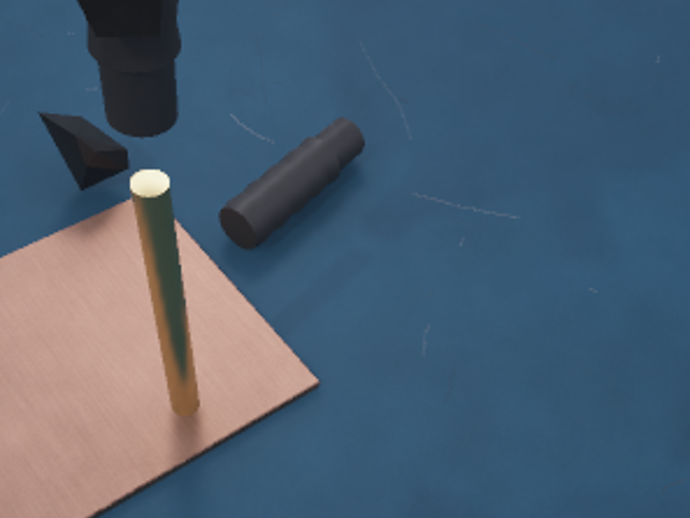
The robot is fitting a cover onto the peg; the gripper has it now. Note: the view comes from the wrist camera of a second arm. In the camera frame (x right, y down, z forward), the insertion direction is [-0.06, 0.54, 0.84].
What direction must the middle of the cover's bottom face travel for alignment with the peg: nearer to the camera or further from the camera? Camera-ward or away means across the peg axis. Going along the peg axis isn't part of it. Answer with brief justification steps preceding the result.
Bottom at x=142, y=115, peg at x=149, y=183
Gap along the axis ≈ 10.5 mm
Pushed straight on, it lands at x=150, y=167
Its miss has a component of 15.7 px further from the camera
Scale that way ≈ 4.25 px/mm
Offset = 15.7 / 4.25 = 3.7 mm
=> nearer
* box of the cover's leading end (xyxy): [105, 92, 178, 138]
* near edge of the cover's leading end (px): x=146, y=138
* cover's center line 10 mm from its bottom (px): x=136, y=58
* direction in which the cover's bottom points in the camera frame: [-0.09, 0.55, 0.83]
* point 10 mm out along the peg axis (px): x=141, y=133
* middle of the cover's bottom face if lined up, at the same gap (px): x=141, y=131
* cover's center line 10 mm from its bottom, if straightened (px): x=133, y=59
